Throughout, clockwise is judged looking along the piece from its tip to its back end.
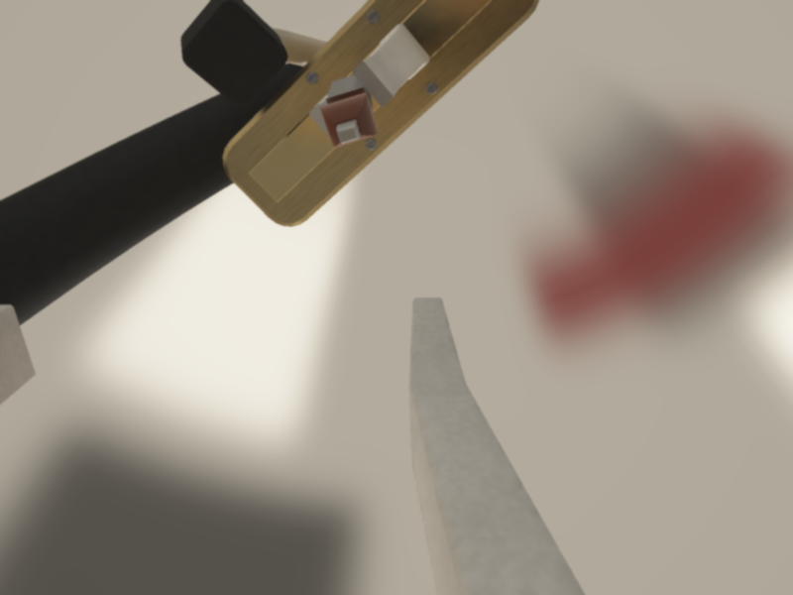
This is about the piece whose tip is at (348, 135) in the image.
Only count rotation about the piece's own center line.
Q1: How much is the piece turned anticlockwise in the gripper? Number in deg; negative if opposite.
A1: -26

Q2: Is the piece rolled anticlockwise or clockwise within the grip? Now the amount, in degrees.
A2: clockwise, 26°
